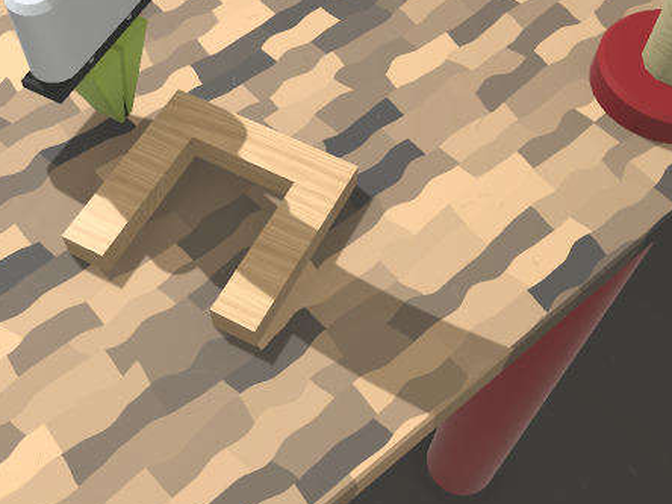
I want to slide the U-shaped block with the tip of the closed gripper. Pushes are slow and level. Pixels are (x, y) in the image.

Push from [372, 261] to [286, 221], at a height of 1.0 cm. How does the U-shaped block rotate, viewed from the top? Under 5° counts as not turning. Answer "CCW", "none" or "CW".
none
